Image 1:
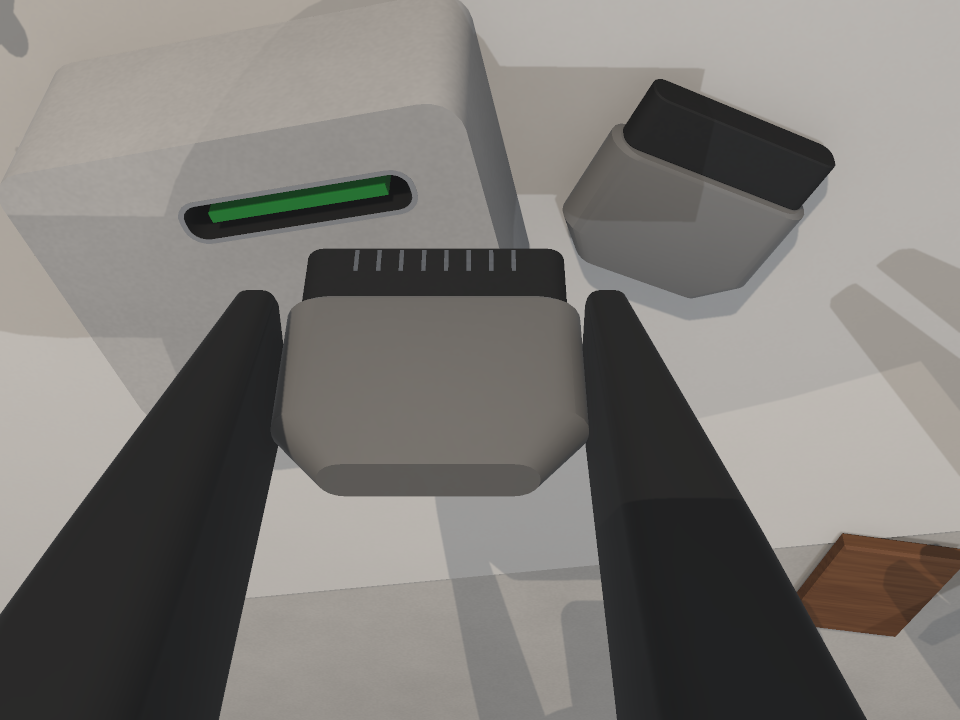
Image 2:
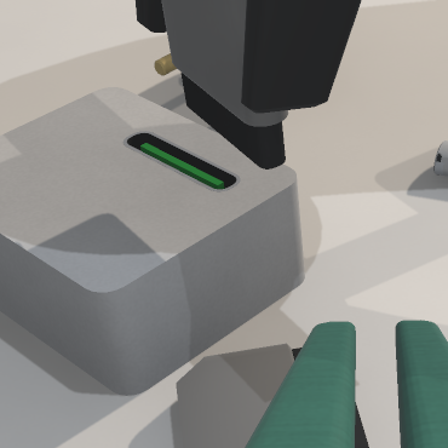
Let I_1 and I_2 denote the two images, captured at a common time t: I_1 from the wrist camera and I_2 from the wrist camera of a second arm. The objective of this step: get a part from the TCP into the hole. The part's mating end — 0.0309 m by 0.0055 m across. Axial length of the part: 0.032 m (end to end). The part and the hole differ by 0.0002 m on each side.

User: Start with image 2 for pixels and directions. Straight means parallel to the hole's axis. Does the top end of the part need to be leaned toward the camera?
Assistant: No
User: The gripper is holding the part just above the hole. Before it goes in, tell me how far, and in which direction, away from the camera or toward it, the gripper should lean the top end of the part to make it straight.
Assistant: 2 degrees, away from the camera
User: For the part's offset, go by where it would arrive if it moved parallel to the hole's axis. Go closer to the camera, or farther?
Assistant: Farther.
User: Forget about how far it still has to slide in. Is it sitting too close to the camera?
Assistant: Yes
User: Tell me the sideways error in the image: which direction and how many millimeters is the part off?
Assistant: Right, 11.4 mm
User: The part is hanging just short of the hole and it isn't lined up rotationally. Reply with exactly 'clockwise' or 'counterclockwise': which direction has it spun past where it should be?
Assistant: clockwise
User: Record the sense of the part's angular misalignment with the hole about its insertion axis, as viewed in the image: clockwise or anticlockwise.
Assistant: clockwise
